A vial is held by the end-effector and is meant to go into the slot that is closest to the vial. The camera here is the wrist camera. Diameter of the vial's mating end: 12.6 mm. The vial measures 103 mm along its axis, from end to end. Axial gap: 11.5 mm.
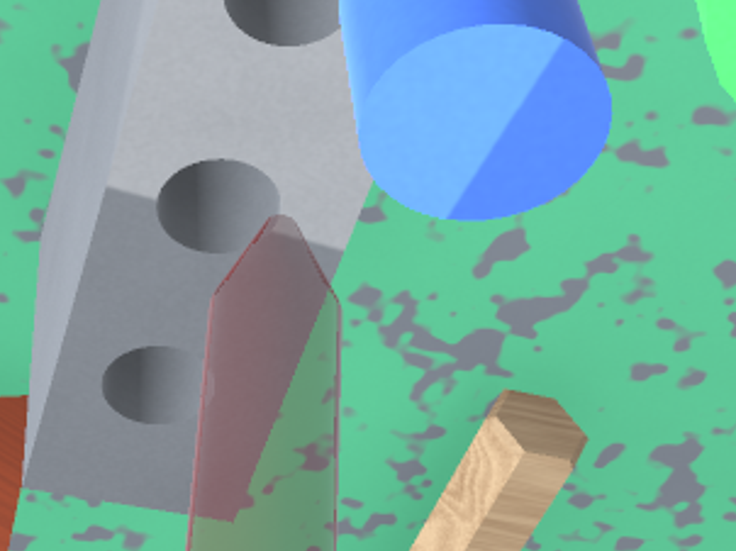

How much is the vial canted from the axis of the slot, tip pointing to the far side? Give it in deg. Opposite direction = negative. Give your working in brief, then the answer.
Tip at (280, 225)
30 mm back along its center line: (265, 477)
If it were straight, that would be at (302, 457)
The difference has a component of 21.4 px to the far side
At about 7.71 px/mm, that's 21.4 / 7.71 = 2.8 mm
Its tail end leans asin(2.8 / 30) = 5° that way, so its tip points to the near side
So: -5
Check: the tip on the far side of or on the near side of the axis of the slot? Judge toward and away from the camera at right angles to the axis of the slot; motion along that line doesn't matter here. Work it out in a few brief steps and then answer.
Tip at (280, 225), slot at (218, 207)
Gap along the axis ≈ 11.5 mm
Pushed straight in, it lands at (274, 152)
Its miss has a component of 50.6 px to the near side
Scale that way ≈ 7.24 px/mm
Offset = 50.6 / 7.24 = 7.0 mm
So: near side
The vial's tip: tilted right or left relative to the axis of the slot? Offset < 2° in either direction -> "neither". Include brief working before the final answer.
Tip at (280, 225)
30 mm back along its center line: (265, 477)
If it were straight, that would be at (302, 457)
The difference has a component of 37.8 px left
At about 11.68 px/mm, that's 37.8 / 11.68 = 3.2 mm
Its tail end leans asin(3.2 / 30) = 6° that way, so its tip points right
So: right
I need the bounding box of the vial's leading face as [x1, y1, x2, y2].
[265, 214, 296, 236]
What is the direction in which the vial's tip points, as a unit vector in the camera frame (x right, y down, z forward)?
[0.14, -0.70, 0.70]
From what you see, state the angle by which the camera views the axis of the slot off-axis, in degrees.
41
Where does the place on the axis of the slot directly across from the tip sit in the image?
(222, 280)
